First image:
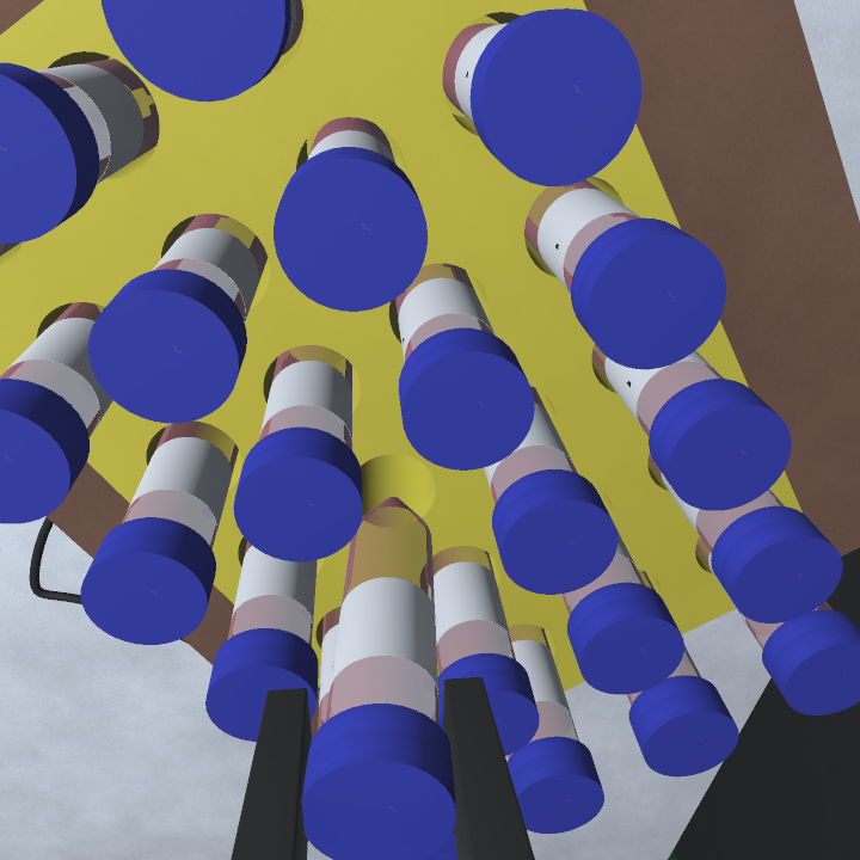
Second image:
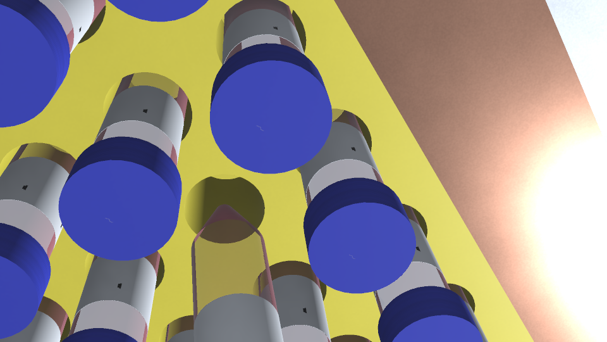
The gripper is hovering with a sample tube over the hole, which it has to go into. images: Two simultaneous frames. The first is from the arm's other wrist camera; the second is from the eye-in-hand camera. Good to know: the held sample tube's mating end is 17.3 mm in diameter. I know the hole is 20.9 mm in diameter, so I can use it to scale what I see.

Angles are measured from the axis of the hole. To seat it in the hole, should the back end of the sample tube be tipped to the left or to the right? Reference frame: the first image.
right
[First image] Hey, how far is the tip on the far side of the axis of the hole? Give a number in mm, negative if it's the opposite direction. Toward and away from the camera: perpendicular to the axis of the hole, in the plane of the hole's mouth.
1
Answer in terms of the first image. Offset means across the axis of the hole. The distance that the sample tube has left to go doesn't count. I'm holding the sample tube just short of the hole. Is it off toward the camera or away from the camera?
It's off away from the camera.
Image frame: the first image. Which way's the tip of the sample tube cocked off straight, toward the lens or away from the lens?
Away
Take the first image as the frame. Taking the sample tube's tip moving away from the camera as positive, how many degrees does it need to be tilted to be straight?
-5°
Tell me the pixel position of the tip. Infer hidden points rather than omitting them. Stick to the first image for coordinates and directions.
(393, 504)
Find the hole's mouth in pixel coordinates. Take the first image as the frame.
(392, 492)
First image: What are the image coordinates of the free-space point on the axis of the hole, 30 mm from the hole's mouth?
(399, 574)
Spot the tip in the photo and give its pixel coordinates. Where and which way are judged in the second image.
(224, 211)
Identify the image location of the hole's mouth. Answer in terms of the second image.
(224, 209)
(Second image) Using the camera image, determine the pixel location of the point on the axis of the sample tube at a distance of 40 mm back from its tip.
(236, 324)
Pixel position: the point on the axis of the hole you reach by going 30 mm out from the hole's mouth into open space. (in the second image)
(223, 279)
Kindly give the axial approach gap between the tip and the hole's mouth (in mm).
3 mm
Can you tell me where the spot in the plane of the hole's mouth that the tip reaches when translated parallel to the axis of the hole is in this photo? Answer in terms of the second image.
(224, 204)
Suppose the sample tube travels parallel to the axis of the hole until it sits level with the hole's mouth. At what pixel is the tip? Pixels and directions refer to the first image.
(392, 497)
